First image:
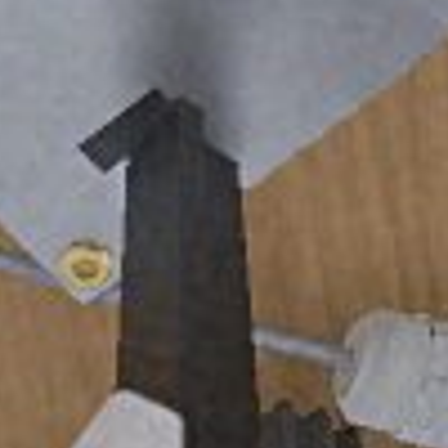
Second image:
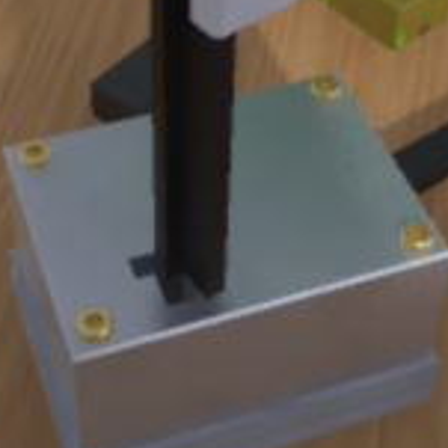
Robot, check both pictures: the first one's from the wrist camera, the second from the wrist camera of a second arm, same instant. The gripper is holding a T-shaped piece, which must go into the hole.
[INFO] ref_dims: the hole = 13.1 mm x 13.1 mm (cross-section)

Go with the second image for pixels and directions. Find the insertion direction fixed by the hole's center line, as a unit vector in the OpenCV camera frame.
[-0.05, 0.71, 0.70]
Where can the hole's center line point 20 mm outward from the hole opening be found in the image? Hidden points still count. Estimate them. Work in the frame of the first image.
(148, 231)
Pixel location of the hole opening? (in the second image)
(171, 275)
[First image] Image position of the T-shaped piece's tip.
(190, 152)
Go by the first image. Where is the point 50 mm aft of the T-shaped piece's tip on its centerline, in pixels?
(197, 384)
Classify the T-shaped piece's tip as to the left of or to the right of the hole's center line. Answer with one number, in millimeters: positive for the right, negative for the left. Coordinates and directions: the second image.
5.0
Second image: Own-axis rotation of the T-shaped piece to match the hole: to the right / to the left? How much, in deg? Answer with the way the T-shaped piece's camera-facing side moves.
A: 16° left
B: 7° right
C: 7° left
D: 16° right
A
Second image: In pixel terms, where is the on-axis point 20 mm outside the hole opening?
(170, 204)
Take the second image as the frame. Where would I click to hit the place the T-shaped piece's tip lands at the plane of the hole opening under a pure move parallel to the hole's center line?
(197, 280)
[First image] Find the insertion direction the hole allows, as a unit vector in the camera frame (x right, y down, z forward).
[-0.01, -0.26, 0.96]
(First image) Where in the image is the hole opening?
(150, 152)
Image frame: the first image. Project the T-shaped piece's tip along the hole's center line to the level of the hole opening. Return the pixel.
(190, 146)
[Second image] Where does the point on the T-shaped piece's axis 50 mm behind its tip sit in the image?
(201, 73)
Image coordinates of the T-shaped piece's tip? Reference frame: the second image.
(197, 274)
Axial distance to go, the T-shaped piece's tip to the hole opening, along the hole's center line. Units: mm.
1.6 mm
